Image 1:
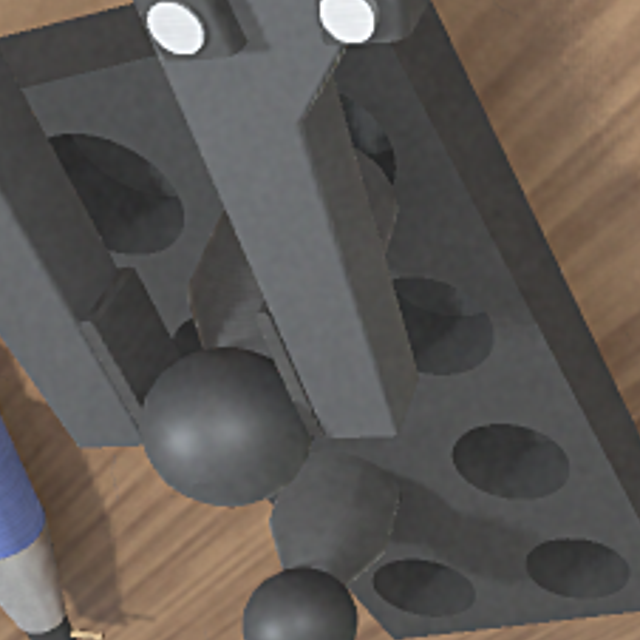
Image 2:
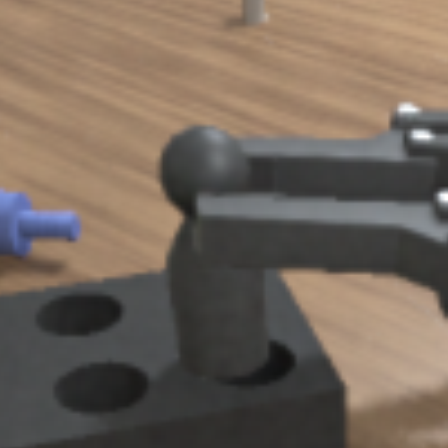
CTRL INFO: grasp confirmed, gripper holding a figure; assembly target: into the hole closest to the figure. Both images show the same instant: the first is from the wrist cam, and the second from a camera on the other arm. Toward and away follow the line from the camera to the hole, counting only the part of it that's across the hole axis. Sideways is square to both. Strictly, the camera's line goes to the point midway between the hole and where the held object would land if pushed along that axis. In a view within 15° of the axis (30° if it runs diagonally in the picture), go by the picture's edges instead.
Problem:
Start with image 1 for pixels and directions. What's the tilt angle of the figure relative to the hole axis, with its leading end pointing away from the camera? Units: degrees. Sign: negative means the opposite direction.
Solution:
-1
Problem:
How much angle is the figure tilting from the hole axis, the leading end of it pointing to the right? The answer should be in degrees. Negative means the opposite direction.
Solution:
0
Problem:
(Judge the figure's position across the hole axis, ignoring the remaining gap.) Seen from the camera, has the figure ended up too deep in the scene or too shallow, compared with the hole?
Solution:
Too deep
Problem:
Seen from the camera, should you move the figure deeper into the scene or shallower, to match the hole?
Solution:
Shallower
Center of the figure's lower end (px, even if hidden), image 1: (322, 191)
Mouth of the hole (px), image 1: (317, 151)
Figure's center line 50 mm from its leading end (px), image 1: (210, 475)
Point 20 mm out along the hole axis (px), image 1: (276, 246)
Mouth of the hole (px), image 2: (250, 361)
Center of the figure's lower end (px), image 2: (224, 355)
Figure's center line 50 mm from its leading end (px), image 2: (200, 138)
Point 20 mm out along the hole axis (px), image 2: (244, 281)
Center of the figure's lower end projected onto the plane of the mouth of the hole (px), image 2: (224, 361)
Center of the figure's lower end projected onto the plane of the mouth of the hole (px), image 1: (325, 185)
